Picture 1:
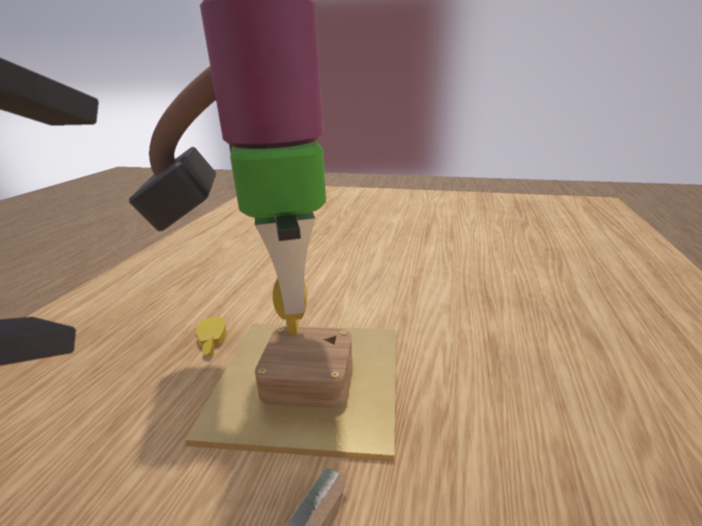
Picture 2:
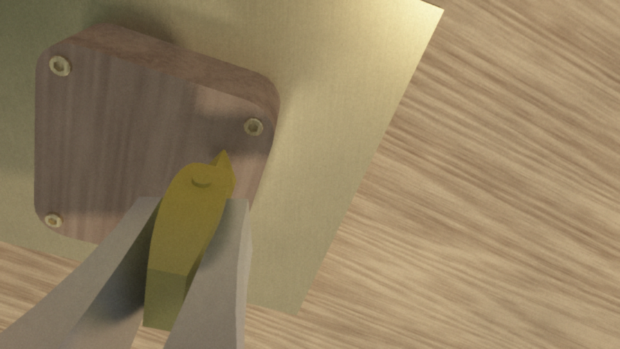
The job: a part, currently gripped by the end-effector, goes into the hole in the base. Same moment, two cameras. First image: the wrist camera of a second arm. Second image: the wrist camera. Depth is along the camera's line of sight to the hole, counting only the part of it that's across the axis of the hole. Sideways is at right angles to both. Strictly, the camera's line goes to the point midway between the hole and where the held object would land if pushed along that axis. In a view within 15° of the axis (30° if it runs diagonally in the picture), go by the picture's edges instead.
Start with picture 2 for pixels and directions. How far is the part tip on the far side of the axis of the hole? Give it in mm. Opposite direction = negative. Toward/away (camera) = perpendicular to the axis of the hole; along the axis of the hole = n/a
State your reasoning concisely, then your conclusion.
Picture 2: leading end at (223, 158), hole at (190, 232)
Picture 1: leading end at (294, 335), hole at (331, 339)
Let g be the gap along the axis, d the offset away from picture 2's camera, and s the offset to the right in picture 2
s ≈ 1.0 mm
In picture 2 it looks -19.1 mm out along the axis: 0.67 g + 0.75 d = -19.1
In picture 1 it looks 4.9 mm out along the axis: 0.81 g - 0.16 d + 0.56 s = 4.9
Solving: g = 0.3 mm, d = -25.7 mm
Answer: -25.7
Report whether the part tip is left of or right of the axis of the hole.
right
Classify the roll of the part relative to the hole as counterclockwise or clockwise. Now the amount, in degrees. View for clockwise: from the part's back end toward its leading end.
counterclockwise, 4°
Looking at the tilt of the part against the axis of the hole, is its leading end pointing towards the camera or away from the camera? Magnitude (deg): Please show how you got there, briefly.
Leading end at (223, 158)
30 mm back along its center line: (191, 236)
If it were straight, that would be at (192, 238)
The difference has a component of 1.0 px towards the camera
At about 4.15 px/mm, that's 1.0 / 4.15 = 0.2 mm
Its back end leans asin(0.2 / 30) = 0° that way
Answer: 0°
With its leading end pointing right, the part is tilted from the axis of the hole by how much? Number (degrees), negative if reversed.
1
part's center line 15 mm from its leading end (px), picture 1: (292, 316)
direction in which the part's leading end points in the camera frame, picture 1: [0.04, 0.90, 0.44]
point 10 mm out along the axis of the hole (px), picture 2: (180, 257)
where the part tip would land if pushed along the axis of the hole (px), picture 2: (224, 158)
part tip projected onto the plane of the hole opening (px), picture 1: (294, 335)
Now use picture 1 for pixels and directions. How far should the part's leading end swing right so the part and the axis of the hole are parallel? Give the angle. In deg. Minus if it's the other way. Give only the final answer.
-1
